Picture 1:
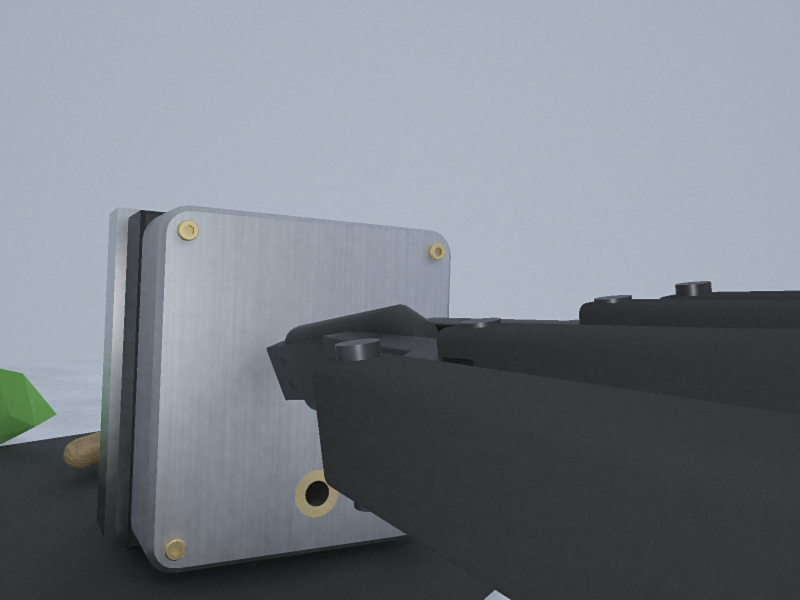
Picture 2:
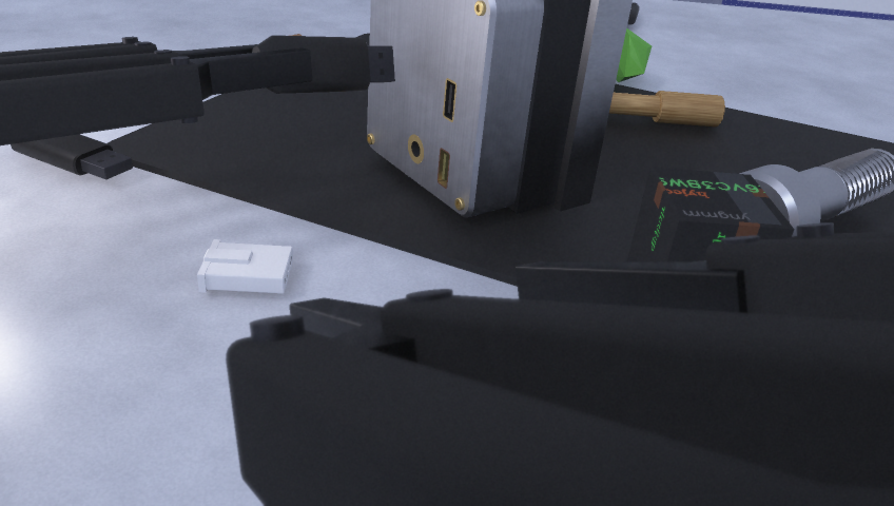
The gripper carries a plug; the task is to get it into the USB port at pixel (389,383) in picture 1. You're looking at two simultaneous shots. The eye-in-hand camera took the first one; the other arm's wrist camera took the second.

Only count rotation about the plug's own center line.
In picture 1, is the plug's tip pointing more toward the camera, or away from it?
away

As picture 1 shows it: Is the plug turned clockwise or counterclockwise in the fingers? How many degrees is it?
counterclockwise, 12°

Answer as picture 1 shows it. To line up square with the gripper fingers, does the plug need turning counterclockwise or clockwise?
clockwise

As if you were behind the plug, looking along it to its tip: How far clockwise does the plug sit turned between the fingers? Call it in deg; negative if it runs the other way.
-12

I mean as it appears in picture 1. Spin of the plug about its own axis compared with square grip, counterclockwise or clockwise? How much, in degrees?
counterclockwise, 12°
